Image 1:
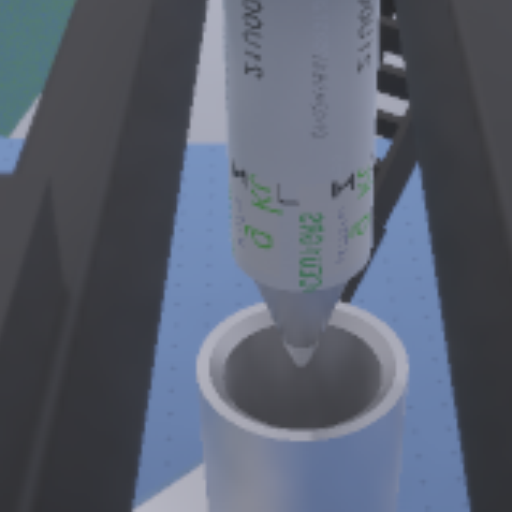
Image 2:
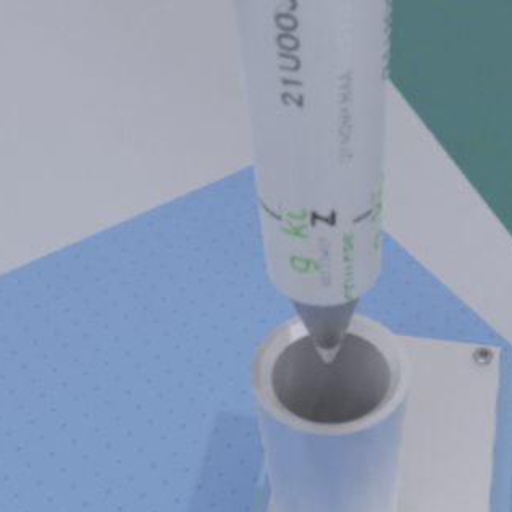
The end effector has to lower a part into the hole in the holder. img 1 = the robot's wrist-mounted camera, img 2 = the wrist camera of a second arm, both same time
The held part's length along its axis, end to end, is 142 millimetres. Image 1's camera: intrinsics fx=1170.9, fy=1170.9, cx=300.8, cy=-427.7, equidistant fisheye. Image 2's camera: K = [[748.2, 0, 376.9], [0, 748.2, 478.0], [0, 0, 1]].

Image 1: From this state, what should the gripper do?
It's lined up and straight, so guide it straight in.
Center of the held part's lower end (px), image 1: (301, 361)
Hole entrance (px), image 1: (302, 365)
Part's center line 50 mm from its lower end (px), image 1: (301, 67)
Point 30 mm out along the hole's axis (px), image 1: (302, 206)
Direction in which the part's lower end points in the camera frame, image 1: [0.00, 0.99, 0.14]
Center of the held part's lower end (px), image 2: (328, 358)
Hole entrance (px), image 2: (330, 369)
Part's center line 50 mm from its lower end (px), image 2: (316, 90)
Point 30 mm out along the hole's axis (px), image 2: (325, 237)
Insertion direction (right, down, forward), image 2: [-0.03, 0.52, 0.85]
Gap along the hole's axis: 1.7 mm
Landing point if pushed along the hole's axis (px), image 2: (328, 365)
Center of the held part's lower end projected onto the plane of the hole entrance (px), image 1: (301, 370)
